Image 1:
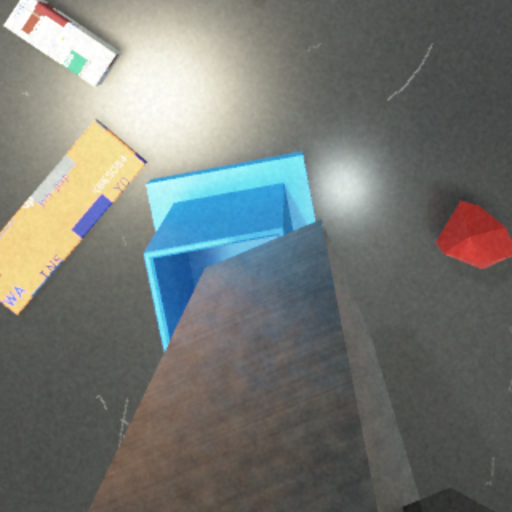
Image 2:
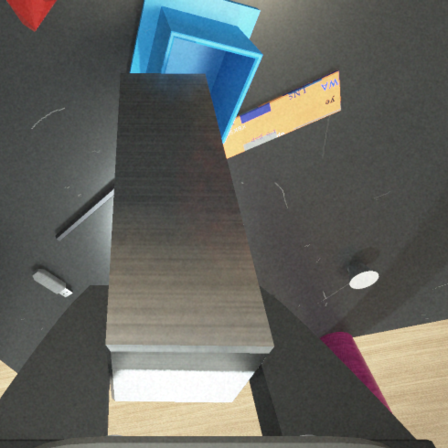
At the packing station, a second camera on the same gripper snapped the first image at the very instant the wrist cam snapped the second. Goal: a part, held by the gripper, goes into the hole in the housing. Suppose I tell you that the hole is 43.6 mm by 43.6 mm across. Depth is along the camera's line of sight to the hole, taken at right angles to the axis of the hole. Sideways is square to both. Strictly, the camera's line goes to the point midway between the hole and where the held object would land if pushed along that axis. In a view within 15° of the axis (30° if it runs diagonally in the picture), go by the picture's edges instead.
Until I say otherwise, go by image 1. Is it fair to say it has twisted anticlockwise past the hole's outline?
Yes

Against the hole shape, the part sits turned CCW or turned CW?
CCW

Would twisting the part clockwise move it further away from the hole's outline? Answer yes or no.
No

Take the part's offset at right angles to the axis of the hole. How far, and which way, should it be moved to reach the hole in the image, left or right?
19.6 mm left

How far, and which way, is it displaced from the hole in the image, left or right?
19.6 mm right

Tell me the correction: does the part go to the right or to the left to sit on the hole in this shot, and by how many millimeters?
To the left, 19.6 millimeters

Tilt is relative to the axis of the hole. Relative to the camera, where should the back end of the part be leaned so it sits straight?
Away from the camera

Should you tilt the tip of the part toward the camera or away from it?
toward

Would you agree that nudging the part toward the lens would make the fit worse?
Yes

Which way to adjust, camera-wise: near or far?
Far.
